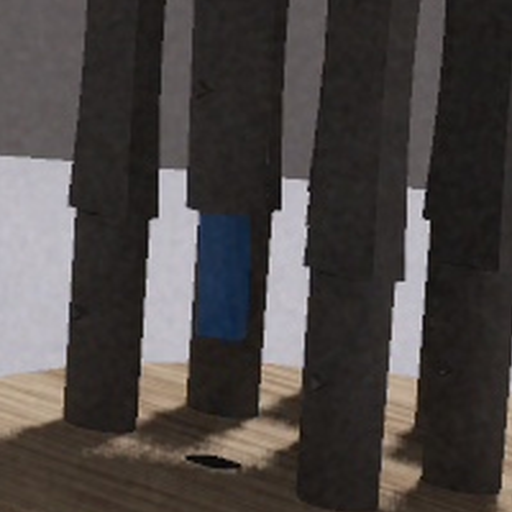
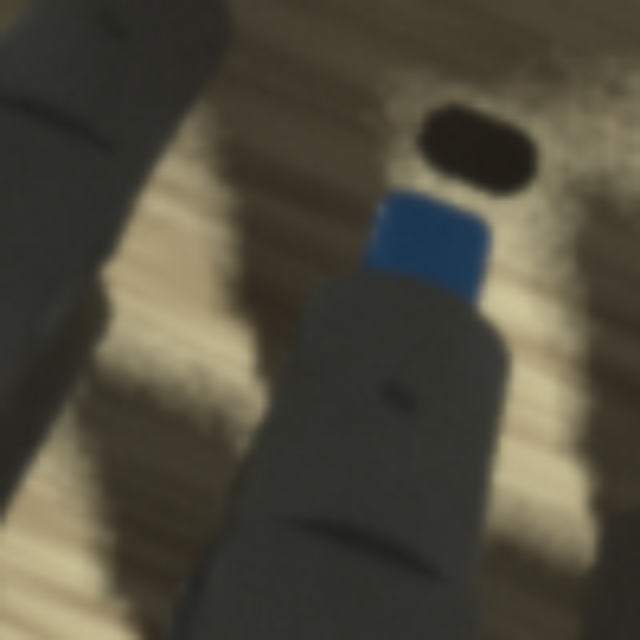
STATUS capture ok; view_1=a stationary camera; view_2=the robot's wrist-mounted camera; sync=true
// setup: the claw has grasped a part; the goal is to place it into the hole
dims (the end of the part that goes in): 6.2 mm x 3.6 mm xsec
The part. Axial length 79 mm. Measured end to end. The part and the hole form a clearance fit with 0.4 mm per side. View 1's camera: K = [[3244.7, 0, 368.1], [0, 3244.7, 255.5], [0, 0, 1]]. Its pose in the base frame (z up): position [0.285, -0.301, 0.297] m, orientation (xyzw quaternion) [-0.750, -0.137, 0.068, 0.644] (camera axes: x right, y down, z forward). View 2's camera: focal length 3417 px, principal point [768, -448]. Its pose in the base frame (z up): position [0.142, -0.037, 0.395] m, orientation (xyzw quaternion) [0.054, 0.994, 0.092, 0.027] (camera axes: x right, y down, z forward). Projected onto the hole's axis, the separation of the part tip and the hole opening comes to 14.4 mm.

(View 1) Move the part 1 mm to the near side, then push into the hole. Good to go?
Not yet. That move goes the wrong way. Shift the part 1 mm to the far side. Then slide it straight in.

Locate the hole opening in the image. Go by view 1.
[213, 461]

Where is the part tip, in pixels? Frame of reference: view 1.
[221, 335]

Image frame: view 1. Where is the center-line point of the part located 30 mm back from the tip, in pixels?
[231, 58]

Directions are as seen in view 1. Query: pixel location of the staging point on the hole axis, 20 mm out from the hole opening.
[225, 282]

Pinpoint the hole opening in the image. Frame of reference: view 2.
[478, 150]

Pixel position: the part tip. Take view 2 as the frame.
[434, 229]

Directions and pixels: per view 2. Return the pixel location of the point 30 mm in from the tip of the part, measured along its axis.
[365, 508]

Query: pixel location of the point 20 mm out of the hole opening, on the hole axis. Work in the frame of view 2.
[428, 295]

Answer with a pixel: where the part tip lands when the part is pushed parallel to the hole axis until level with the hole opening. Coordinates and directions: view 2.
[470, 130]

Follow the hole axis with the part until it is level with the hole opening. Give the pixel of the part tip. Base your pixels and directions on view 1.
[212, 464]

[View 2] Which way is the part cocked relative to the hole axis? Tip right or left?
left

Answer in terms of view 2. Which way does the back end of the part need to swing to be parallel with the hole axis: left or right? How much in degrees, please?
left, 2°
